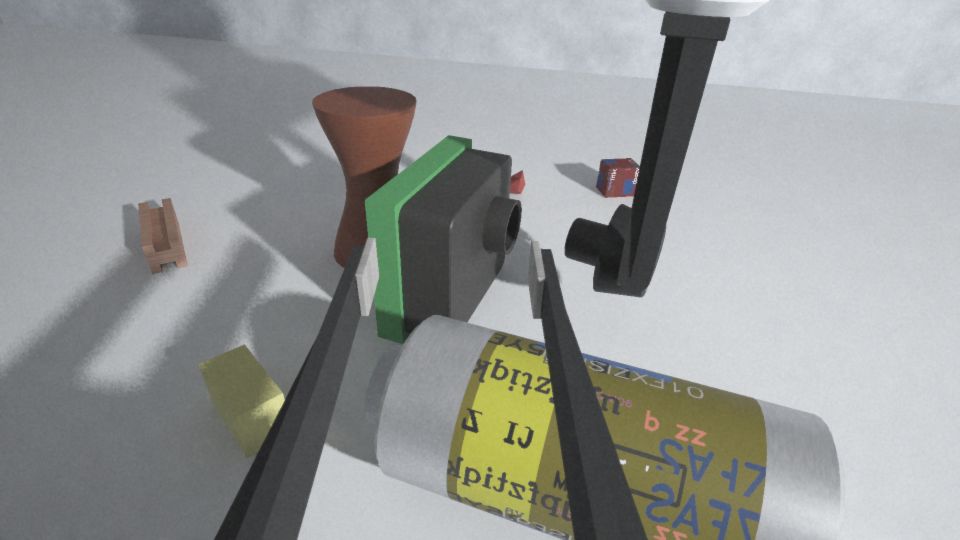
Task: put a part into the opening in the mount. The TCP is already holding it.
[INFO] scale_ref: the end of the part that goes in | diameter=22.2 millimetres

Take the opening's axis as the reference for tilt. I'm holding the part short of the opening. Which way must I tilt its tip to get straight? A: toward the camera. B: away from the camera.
A

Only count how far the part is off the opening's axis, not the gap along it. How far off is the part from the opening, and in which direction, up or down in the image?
1.5 mm up

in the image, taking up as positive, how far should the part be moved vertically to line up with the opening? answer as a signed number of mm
-1.5 mm

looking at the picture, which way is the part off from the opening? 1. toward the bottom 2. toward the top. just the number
2

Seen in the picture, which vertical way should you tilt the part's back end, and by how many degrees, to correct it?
Up, 4.1°
